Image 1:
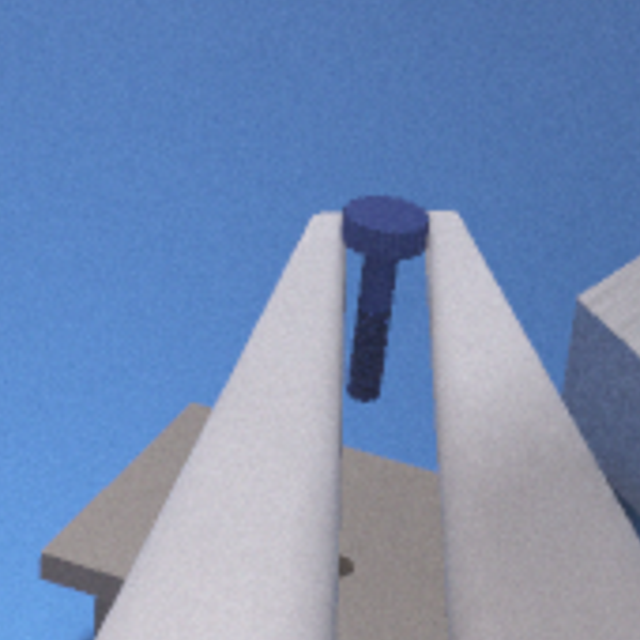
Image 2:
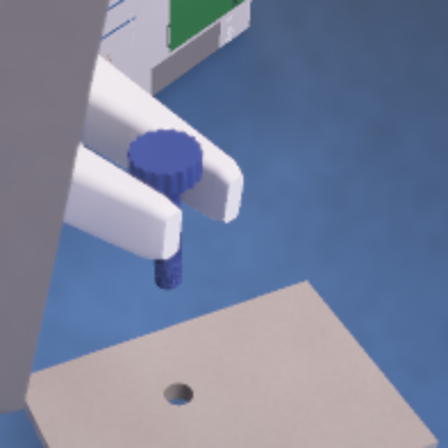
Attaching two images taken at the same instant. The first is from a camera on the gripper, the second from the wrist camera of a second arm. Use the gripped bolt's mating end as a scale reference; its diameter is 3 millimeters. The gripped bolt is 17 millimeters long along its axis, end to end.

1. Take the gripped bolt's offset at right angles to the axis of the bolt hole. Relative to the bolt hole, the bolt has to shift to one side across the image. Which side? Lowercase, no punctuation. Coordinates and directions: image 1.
left
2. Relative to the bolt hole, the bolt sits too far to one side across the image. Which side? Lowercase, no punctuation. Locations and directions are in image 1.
right
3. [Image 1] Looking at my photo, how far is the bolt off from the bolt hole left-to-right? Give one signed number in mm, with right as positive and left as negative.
+1 mm
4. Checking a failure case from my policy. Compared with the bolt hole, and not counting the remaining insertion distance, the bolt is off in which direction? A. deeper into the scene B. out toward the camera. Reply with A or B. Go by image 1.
B
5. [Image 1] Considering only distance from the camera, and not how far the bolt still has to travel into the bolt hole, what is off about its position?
It is too close to the camera
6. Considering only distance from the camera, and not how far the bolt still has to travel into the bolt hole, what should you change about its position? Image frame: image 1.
Move it farther from the camera
